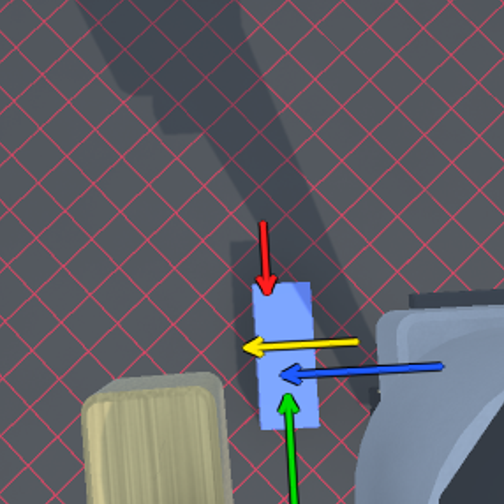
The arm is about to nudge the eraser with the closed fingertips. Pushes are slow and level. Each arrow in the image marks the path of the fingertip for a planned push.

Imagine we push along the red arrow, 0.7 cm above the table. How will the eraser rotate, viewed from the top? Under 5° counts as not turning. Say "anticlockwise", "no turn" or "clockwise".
no turn
